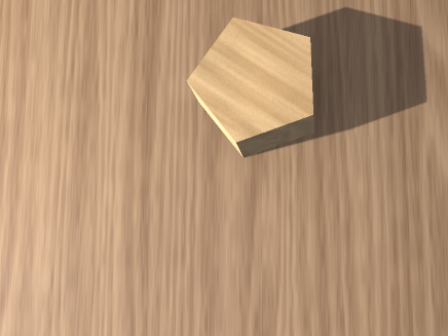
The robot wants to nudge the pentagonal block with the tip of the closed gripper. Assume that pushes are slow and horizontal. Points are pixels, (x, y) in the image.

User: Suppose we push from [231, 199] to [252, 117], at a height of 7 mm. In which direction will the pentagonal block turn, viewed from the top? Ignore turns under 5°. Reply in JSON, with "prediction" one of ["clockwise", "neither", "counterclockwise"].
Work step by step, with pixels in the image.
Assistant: In the image, it goes mostly up.
The center of mass is at [258, 88]. Projected to the push's height, it's at [259, 92].
The push's line passes through the center of mass.
Pushing up, through the center of mass, slides it with almost no turn.
Answer: {"prediction": "neither"}
